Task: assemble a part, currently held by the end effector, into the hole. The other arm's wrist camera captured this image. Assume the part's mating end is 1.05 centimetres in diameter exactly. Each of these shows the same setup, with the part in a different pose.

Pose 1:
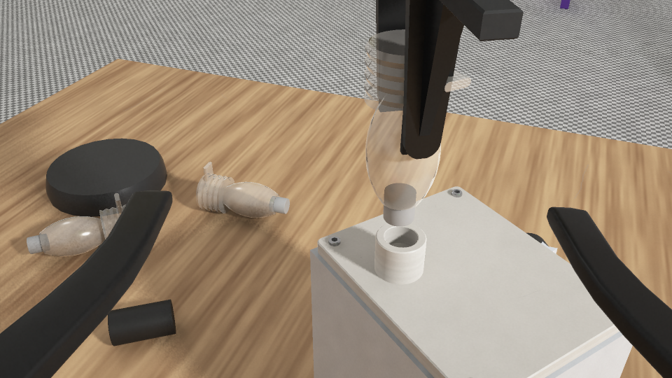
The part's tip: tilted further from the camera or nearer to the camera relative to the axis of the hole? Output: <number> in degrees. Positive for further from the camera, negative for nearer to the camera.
-2
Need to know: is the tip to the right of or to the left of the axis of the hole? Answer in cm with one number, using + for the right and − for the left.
-0.13
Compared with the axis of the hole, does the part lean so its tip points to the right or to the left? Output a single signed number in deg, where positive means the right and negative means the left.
0
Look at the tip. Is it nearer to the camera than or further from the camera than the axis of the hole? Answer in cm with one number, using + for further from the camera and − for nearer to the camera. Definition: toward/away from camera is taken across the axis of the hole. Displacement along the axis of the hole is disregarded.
-0.22
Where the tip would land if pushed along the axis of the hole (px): (397, 240)
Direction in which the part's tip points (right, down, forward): [0.00, 0.85, 0.53]

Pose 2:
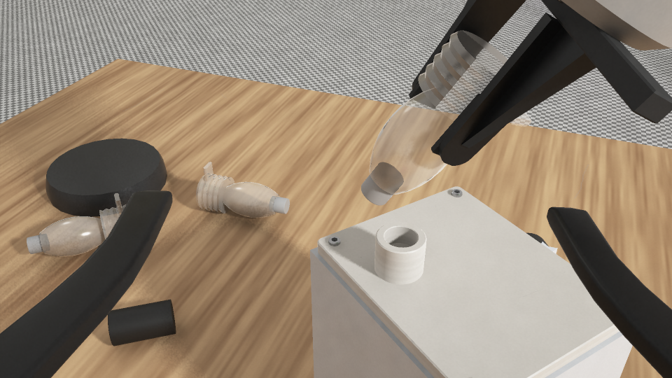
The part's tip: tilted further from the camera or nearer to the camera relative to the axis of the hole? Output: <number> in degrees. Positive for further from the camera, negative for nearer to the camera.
2
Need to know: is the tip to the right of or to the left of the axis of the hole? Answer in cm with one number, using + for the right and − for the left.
-1.05
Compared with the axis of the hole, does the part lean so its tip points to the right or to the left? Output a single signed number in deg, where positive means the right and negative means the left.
-32
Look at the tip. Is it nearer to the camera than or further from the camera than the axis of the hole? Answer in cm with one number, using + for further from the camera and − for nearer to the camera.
0.43
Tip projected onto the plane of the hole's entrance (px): (371, 227)
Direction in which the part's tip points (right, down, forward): [-0.52, 0.66, 0.54]

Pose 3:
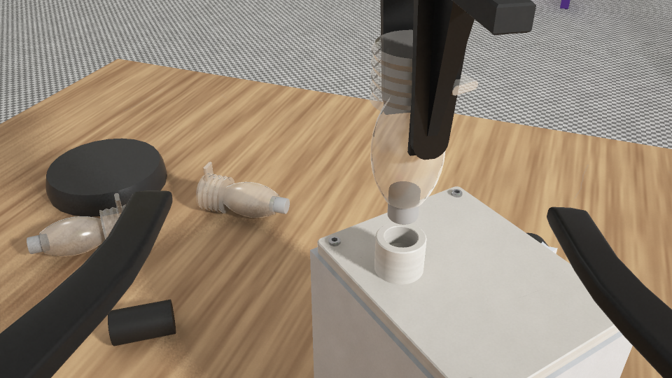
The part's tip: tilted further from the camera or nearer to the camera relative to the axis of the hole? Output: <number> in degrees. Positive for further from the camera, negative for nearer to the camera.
0
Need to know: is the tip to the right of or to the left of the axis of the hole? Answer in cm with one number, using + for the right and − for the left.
0.00
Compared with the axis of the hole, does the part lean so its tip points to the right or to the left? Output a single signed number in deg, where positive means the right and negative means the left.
0
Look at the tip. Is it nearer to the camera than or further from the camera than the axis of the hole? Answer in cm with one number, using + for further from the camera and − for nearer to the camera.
0.00
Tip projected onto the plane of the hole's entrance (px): (401, 236)
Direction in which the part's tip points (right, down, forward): [0.00, 0.83, 0.56]

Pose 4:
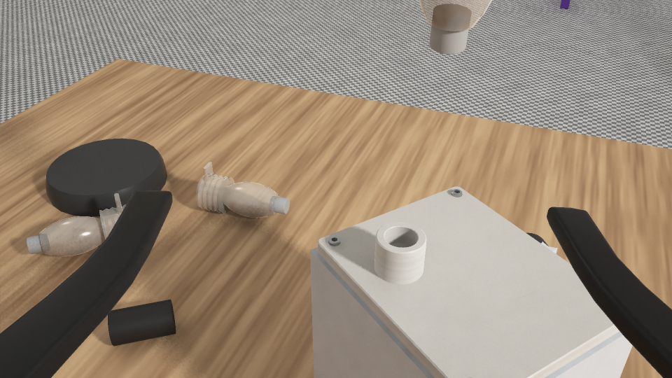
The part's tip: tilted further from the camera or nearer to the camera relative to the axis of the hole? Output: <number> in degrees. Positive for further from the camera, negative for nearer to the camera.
5
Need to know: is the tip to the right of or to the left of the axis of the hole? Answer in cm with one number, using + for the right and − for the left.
0.91
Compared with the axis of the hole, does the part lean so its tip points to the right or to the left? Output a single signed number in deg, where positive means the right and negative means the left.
-2
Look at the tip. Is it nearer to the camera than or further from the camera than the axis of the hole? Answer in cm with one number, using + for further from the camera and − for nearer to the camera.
0.33
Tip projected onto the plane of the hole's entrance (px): (427, 233)
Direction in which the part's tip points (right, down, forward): [-0.02, 0.78, 0.63]

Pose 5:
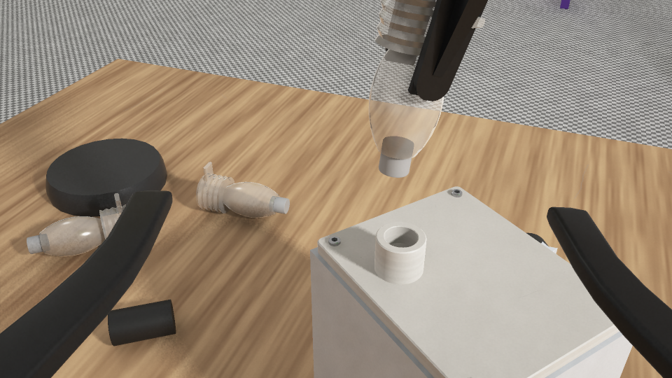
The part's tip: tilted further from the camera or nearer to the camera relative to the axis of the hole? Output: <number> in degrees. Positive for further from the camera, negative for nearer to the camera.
-7
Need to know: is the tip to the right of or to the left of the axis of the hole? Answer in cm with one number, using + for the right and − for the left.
-0.42
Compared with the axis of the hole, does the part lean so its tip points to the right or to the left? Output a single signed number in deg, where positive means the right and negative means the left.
-6
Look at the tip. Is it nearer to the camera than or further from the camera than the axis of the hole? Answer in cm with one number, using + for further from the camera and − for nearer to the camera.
0.81
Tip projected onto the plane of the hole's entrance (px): (390, 221)
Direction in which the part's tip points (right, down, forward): [-0.11, 0.88, 0.46]

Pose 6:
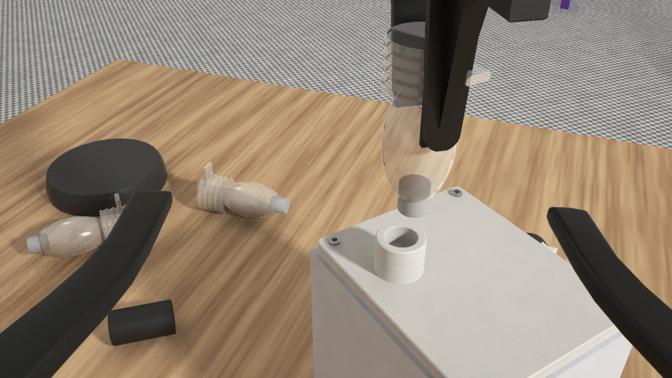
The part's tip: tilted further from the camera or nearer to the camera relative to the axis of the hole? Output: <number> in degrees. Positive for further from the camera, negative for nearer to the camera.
0
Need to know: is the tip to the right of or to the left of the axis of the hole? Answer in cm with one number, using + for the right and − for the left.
0.32
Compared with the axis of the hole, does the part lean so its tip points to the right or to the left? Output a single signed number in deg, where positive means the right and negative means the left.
0
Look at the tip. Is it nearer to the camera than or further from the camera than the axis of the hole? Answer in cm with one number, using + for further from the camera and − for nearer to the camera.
0.12
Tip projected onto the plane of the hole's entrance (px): (410, 235)
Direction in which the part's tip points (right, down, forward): [0.00, 0.83, 0.56]

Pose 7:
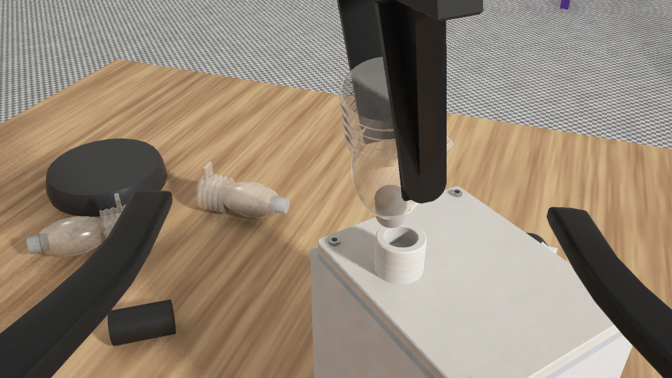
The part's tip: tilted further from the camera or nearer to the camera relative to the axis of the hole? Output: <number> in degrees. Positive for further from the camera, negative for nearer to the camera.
21
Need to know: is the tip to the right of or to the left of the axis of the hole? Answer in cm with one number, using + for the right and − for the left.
-0.38
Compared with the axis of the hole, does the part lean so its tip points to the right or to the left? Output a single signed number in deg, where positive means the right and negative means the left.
3
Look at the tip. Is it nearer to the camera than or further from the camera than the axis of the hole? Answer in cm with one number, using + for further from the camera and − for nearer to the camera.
-0.12
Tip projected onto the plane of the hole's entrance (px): (389, 237)
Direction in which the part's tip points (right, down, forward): [0.09, 0.58, 0.81]

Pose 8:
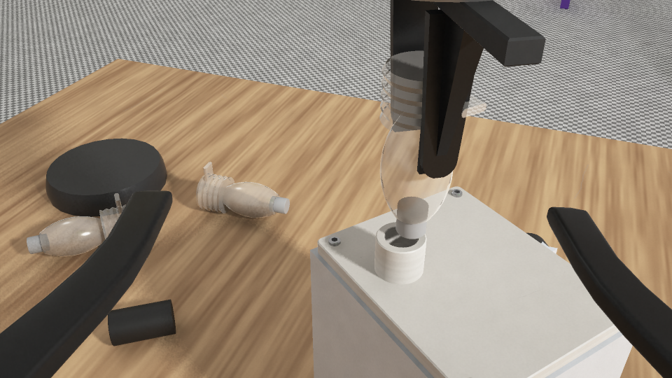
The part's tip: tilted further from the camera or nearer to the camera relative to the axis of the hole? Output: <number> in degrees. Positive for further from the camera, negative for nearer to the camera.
0
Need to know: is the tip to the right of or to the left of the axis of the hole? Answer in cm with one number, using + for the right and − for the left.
0.32
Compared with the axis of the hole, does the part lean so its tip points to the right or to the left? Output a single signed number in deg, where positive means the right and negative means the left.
0
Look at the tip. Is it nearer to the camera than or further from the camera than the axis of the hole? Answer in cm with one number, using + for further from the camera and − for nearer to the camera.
0.13
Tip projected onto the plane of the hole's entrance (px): (410, 234)
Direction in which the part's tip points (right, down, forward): [0.00, 0.83, 0.56]
